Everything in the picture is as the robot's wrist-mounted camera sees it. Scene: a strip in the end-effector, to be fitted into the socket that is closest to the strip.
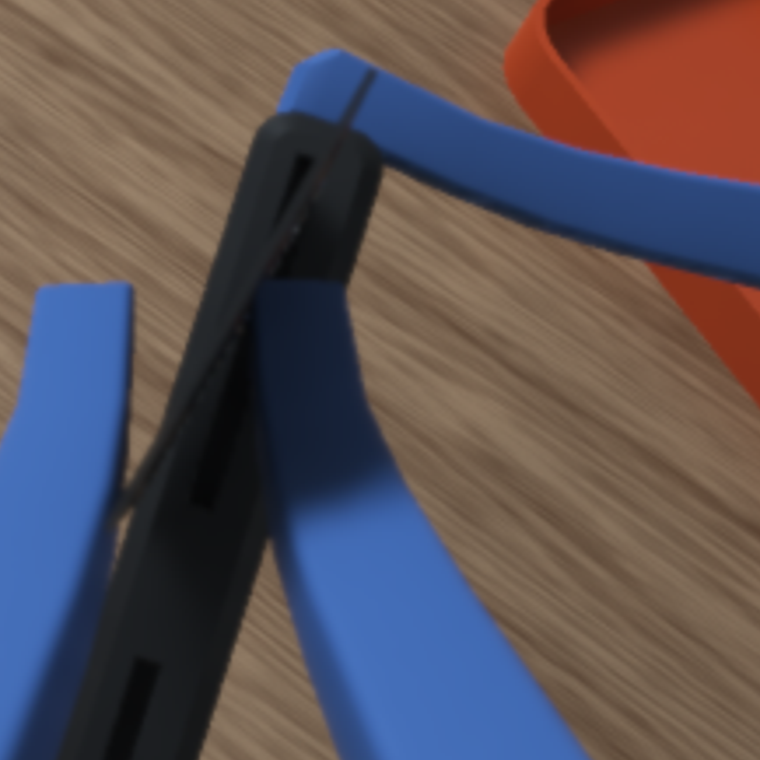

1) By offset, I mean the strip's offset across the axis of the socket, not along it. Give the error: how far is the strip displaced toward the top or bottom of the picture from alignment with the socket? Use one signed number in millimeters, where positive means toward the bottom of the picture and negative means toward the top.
+1.1 mm

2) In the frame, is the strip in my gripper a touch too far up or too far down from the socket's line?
down

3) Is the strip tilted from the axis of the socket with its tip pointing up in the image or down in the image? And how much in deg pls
2° down

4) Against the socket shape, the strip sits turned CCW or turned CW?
CW

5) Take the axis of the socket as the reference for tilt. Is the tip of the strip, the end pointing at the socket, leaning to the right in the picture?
No

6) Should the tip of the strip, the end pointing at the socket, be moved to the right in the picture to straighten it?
Yes

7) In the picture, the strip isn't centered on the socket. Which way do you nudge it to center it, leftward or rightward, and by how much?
Rightward, 2.5 mm

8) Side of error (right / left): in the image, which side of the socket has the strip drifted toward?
Left

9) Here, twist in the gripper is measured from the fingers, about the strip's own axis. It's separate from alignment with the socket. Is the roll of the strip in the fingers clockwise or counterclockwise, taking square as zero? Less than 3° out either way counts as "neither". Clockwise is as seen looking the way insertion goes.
Clockwise

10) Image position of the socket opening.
[255, 331]

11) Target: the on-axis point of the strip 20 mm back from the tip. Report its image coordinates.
[231, 328]

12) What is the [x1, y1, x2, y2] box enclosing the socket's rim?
[188, 156, 322, 510]

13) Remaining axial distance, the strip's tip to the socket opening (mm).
Can't tell exactly from nearly end-on: probably 0 to 5 mm. A look from the side would settle it.

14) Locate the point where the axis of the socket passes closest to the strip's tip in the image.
[255, 330]

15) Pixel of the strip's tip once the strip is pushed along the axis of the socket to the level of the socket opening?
[226, 343]

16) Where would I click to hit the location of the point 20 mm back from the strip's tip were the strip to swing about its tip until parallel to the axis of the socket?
[217, 338]
